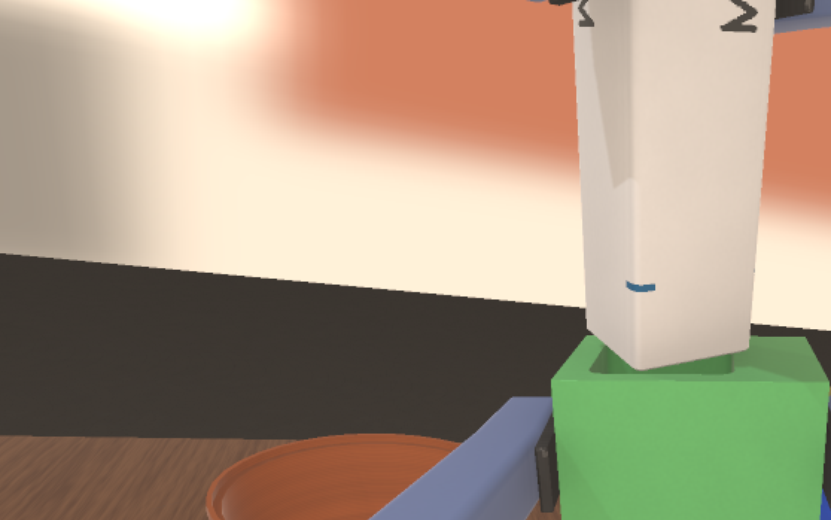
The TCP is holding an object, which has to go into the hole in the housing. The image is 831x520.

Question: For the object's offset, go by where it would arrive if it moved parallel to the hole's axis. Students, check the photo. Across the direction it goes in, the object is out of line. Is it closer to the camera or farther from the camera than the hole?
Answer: Farther
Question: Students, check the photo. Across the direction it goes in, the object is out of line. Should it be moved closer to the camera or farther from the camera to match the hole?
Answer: Closer
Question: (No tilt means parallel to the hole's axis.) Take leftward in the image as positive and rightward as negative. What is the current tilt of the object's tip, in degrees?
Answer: 2°
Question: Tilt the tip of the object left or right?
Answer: Right
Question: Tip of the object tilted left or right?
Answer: Left
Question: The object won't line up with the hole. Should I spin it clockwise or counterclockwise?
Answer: Spin it 31° clockwise.
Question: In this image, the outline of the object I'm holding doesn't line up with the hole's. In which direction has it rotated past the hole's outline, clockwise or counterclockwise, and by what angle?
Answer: Counterclockwise, 31°.
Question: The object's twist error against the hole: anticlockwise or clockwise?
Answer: The twist error is anticlockwise.
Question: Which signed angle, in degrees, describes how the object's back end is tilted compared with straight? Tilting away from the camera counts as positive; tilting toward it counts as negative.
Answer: -9°
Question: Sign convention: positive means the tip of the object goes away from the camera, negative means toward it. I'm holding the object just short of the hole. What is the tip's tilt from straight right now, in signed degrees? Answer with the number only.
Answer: 9
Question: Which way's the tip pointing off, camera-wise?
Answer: Away from the camera.
